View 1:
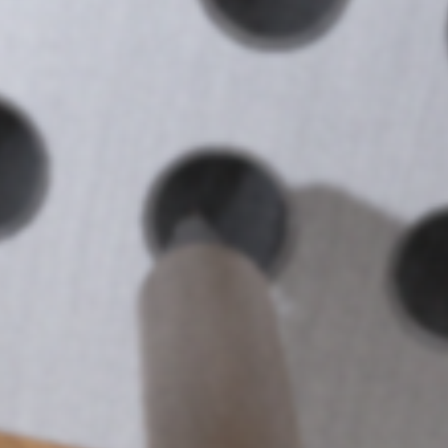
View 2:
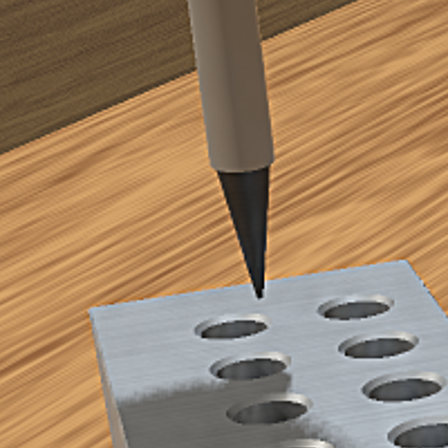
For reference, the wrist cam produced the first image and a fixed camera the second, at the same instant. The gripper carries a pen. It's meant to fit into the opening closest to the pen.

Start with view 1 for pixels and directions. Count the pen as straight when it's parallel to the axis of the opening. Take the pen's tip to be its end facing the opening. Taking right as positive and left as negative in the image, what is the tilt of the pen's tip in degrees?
-4.1°
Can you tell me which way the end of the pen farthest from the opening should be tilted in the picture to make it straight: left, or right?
Left
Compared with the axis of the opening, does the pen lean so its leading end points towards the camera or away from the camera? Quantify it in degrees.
0.0°
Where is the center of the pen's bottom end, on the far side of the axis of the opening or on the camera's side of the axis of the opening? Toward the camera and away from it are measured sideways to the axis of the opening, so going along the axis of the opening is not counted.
camera's side
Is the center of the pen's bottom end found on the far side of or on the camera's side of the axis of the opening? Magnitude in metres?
0.0034 m to the camera's side
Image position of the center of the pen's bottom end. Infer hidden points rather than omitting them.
(190, 214)
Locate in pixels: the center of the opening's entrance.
(220, 224)
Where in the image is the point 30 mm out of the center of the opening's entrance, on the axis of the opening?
(212, 365)
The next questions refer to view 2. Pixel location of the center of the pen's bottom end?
(260, 297)
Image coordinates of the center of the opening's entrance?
(250, 365)
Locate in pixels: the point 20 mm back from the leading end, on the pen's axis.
(243, 165)
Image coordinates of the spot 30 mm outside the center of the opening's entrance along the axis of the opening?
(220, 163)
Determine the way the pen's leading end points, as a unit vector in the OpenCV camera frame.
[0.04, 0.87, 0.49]
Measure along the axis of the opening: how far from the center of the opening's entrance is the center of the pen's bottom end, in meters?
0.0091 m
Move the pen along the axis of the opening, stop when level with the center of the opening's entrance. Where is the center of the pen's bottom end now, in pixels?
(268, 356)
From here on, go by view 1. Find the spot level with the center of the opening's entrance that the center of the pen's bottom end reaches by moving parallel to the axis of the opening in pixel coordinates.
(193, 176)
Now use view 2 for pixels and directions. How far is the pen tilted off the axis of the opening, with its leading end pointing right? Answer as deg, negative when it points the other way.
-1.0
